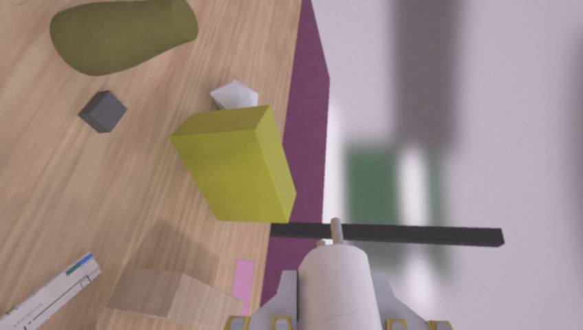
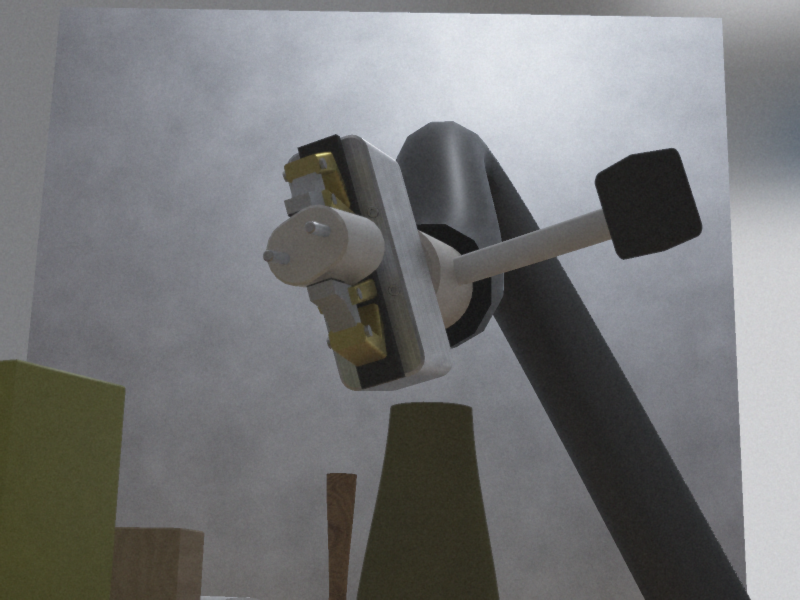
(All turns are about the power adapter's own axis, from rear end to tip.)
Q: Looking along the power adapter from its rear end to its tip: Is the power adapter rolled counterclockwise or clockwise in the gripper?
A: clockwise
